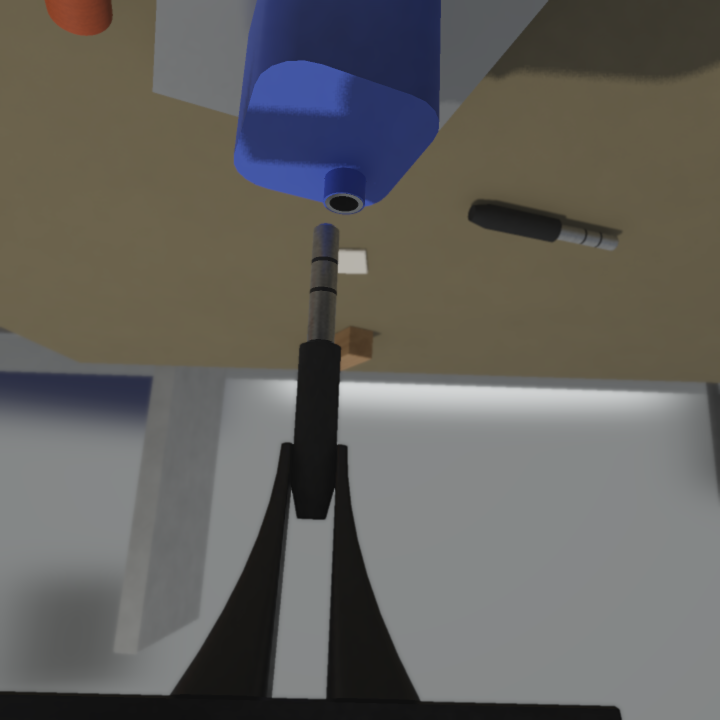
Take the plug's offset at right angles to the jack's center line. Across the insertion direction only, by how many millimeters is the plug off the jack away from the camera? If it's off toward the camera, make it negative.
+4.7 mm
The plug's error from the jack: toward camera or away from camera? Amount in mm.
Away from camera, 4.7 mm.
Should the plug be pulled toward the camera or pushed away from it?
pulled
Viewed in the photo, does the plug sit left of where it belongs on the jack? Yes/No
Yes
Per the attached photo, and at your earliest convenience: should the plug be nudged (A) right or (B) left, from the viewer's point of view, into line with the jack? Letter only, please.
A
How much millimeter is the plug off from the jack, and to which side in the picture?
3.7 mm to the left
